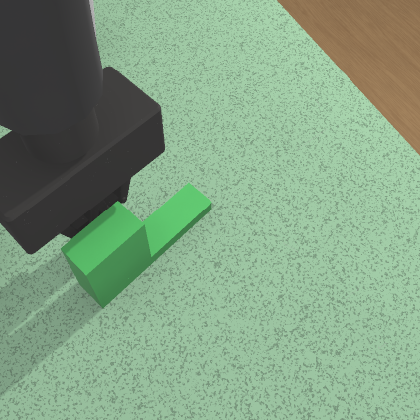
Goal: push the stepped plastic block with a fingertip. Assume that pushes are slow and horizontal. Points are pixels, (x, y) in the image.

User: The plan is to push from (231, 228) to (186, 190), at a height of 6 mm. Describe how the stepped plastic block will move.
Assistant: It slides, and turns counterclockwise by about 25° (seen from above).
